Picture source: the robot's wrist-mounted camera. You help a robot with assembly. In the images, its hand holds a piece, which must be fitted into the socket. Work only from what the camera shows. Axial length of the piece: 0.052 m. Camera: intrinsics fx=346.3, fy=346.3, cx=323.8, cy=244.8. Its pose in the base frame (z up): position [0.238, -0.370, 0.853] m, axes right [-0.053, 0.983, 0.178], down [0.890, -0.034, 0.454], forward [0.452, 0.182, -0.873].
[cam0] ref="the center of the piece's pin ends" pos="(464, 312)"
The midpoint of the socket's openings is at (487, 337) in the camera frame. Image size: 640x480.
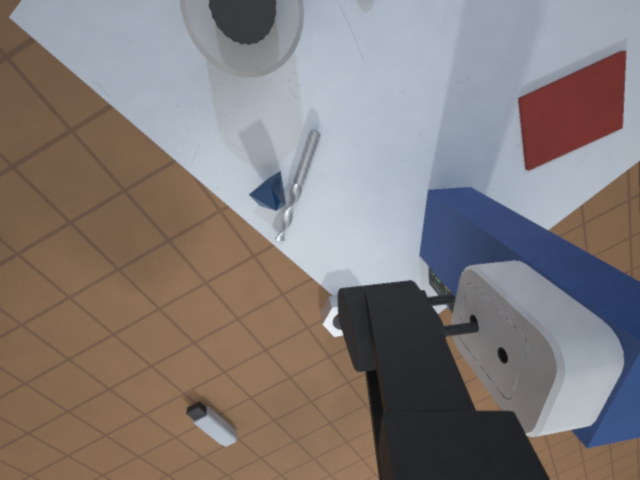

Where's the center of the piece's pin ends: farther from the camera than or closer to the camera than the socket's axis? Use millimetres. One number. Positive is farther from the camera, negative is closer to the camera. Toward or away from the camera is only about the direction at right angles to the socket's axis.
+12
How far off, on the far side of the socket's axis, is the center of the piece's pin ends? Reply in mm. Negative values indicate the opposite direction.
+12
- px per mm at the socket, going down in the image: 2.7
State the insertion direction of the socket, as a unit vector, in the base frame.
[-0.07, 1.00, 0.00]
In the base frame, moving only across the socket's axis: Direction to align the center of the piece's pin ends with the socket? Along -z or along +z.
+z
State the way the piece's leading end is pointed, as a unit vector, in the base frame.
[-0.07, 1.00, 0.00]
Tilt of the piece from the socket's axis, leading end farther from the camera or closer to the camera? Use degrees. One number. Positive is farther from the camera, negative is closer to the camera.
0
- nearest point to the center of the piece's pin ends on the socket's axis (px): (486, 337)
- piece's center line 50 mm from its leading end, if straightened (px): (351, 326)
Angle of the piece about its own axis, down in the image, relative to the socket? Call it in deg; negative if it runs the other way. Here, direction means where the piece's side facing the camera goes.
+1
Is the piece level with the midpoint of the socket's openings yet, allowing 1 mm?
yes
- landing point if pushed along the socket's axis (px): (464, 311)
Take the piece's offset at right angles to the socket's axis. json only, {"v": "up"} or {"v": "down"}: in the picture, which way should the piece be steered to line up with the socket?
{"v": "down"}
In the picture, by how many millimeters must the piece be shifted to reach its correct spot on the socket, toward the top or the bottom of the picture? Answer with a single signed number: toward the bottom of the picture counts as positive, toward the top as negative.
+11 mm
